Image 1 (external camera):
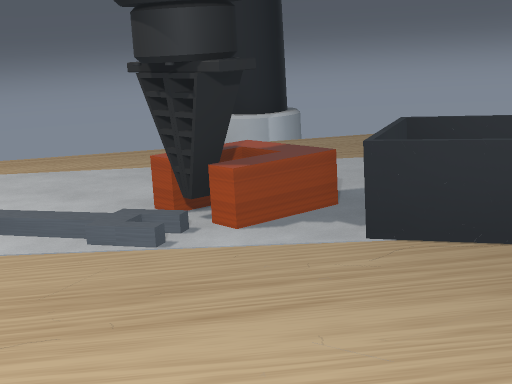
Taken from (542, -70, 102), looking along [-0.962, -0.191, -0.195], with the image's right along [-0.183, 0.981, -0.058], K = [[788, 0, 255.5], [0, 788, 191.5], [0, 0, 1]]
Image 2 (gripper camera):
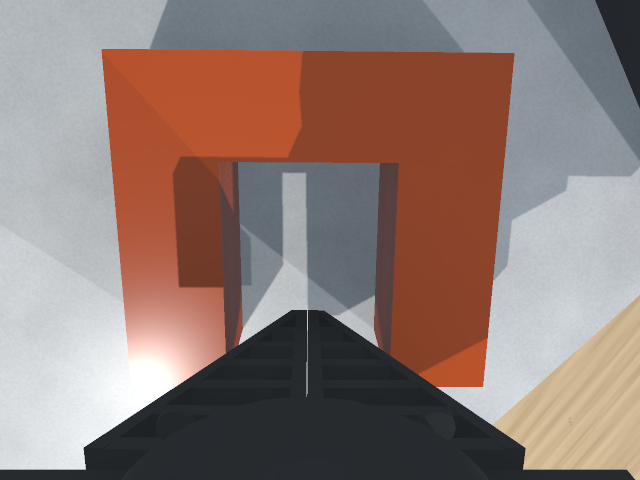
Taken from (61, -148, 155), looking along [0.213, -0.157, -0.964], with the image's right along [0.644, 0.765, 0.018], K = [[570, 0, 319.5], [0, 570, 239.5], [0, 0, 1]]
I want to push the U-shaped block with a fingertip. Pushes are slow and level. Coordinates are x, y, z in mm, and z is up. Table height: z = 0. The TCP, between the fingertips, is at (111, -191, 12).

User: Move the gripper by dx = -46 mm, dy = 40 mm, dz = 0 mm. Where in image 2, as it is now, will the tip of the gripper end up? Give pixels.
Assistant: (309, 105)

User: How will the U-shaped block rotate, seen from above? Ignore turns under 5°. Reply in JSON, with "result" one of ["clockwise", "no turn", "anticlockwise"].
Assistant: {"result": "no turn"}

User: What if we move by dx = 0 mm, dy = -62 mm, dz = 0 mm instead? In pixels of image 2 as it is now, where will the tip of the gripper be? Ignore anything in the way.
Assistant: (144, 461)

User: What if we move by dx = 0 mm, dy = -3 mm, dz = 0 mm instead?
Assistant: (299, 339)
